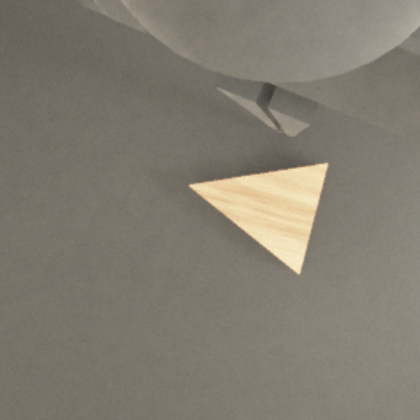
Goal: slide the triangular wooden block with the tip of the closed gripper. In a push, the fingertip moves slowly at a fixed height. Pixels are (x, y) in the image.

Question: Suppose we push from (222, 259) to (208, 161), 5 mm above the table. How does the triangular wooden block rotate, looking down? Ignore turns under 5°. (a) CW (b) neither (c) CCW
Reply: a
